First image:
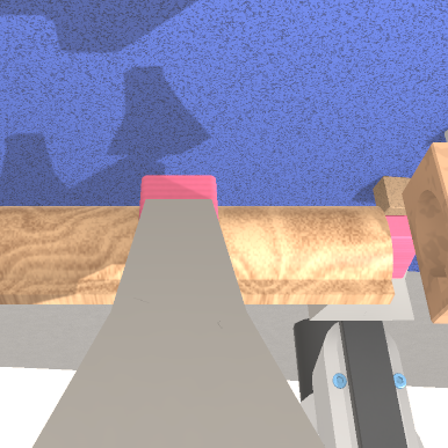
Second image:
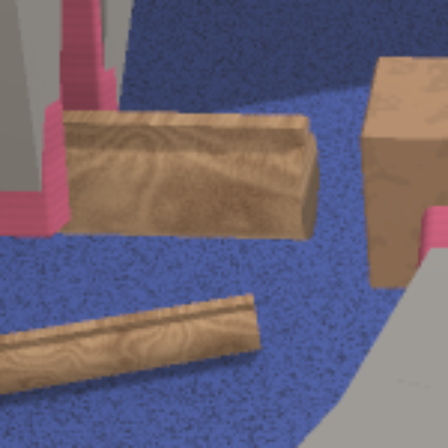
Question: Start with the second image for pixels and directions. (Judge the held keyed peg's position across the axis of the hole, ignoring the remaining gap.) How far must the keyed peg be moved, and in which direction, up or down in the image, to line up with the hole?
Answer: 2.2 mm up
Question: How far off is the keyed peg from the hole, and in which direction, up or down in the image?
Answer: 2.2 mm down
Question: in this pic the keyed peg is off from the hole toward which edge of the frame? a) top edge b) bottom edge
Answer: b
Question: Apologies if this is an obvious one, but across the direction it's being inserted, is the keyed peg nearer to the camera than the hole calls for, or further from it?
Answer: nearer
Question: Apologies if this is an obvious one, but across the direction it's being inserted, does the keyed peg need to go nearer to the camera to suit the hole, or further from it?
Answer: further
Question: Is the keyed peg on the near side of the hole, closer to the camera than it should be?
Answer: Yes
